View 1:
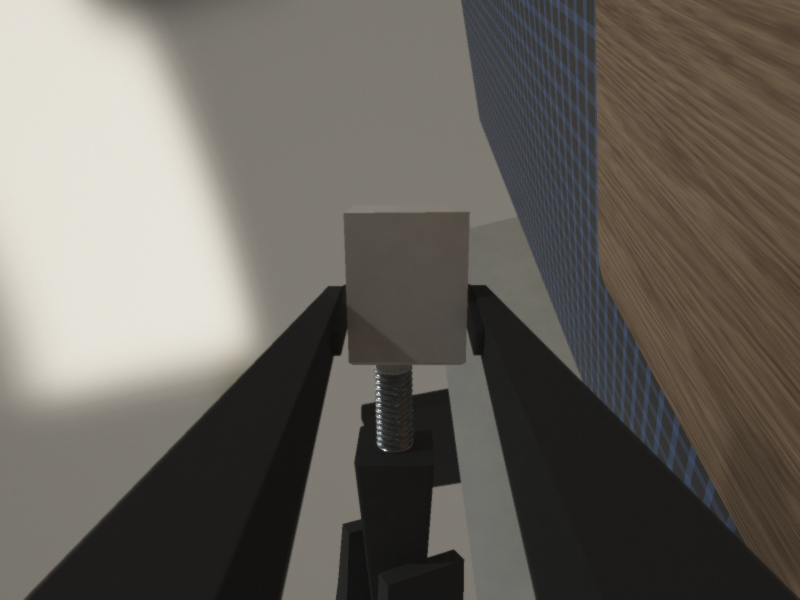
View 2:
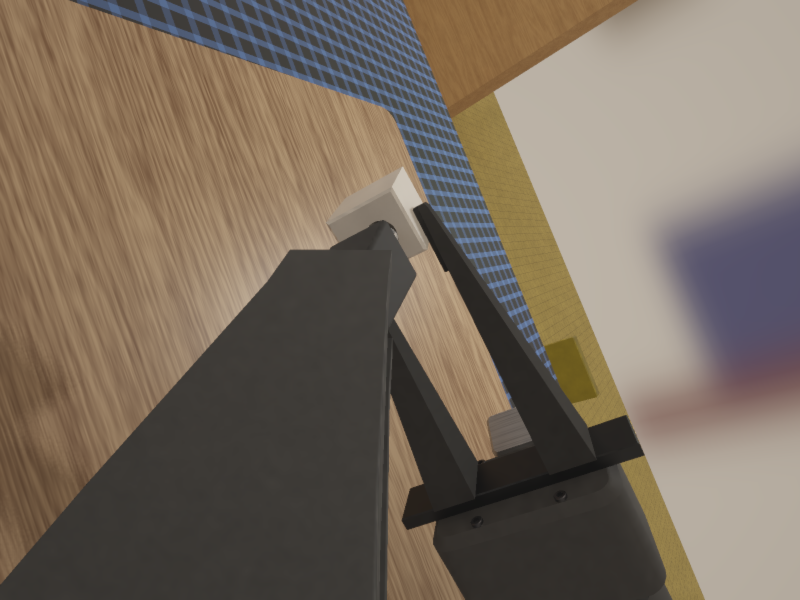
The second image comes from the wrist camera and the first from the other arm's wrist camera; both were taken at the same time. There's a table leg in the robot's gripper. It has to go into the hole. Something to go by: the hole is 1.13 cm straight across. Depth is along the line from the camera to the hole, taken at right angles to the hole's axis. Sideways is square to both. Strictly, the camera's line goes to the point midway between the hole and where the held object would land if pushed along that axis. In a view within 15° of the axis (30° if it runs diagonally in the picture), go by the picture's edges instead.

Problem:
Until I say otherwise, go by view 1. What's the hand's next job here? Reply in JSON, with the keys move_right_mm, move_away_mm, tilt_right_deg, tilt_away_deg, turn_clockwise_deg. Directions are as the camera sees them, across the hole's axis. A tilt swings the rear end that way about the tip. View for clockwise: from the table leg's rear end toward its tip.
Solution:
{"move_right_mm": 1.7, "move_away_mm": 0.6, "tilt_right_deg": -1, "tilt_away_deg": -2, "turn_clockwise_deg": 0}
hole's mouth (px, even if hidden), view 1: (399, 349)
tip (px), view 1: (393, 365)
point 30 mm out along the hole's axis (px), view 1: (400, 455)
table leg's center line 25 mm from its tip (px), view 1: (395, 451)
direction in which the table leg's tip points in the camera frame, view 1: [-0.02, -0.96, -0.29]
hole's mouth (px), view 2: (381, 236)
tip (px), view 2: (384, 239)
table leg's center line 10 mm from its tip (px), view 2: (380, 249)
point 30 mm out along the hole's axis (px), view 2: (367, 268)
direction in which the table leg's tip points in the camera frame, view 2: [0.13, -0.41, 0.90]
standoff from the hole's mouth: 4 mm
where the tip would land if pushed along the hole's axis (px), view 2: (386, 235)
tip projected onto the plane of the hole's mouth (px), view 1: (393, 350)
